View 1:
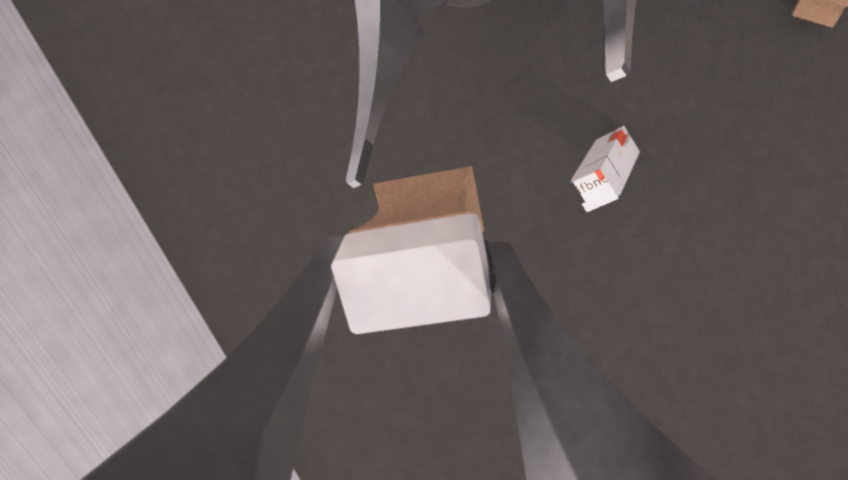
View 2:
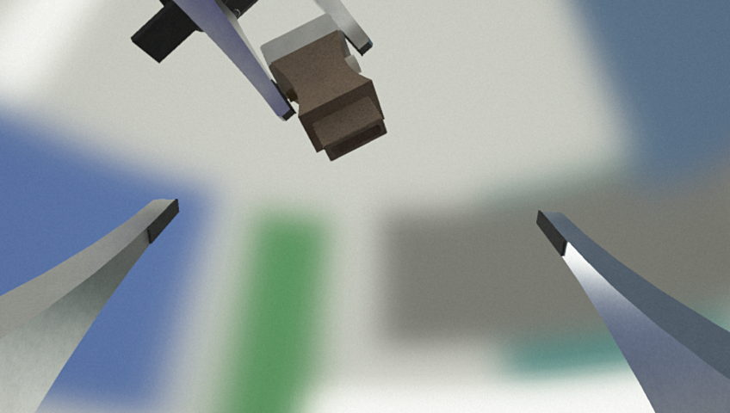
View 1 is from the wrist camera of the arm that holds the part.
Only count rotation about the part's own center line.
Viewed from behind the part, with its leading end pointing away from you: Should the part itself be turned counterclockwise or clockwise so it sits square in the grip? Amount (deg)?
clockwise, 14°

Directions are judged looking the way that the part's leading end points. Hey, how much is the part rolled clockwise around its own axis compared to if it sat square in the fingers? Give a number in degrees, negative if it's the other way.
-14

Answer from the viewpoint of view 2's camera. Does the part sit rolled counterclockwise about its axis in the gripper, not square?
no

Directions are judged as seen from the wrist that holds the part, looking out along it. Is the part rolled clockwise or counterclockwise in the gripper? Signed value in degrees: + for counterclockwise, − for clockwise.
14

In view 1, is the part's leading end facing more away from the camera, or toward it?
away
